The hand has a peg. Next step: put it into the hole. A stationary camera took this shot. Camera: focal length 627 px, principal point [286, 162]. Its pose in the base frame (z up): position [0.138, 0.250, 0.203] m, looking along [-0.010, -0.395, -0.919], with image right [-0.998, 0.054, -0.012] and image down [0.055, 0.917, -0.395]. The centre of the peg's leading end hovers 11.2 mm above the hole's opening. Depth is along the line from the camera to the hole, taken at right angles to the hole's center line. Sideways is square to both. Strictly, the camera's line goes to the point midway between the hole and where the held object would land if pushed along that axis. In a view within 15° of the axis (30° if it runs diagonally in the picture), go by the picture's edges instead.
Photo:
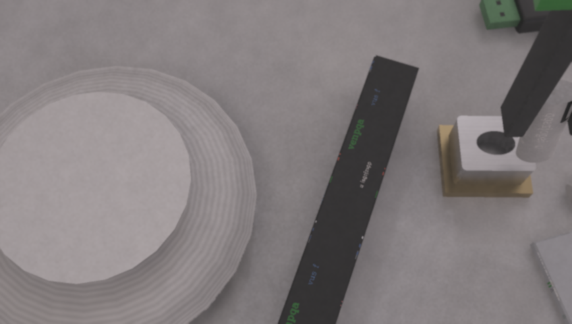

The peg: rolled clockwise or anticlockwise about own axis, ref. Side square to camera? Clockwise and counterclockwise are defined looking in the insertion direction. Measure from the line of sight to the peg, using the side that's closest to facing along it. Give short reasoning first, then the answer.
Across its tip, its midline runs from [515, 153] to [553, 150]
Square to the camera, that would run from [516, 146] to [553, 157]
So it's rolled about 24° anticlockwise
So: Anticlockwise
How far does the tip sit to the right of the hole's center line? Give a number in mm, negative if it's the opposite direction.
11.0
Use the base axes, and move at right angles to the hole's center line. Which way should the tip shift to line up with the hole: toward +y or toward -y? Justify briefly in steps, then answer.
Move to the right ≈ -11.0 mm, along [-0.73, 0.69, 0.00]
Move further from the camera ≈ 1.6 mm, along [-0.69, -0.73, 0.00]
y: -11.0 × 0.69 + 1.6 × -0.73 = -8.8 mm
So: -y
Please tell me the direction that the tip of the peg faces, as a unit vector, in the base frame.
[-0.20, 0.03, -0.98]
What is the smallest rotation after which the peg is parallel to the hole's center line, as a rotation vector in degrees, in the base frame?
[-2, -11, 0]
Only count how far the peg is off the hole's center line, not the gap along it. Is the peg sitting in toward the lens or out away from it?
in
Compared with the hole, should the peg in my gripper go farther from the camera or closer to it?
It should go farther from the camera.
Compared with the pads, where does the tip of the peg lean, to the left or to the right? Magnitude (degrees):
8° right
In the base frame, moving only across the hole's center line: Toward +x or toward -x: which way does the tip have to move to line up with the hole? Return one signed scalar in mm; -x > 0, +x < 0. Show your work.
Move to the right ≈ -11.0 mm, along [-0.73, 0.69, 0.00]
Move further from the camera ≈ 1.6 mm, along [-0.69, -0.73, 0.00]
x: -11.0 × -0.73 + 1.6 × -0.69 = 6.9 mm
So: -6.9
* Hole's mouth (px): [495, 142]
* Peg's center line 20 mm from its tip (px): [545, 121]
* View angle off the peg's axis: 26°
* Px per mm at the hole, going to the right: 3.2
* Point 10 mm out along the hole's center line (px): [505, 129]
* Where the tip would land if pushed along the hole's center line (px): [522, 166]
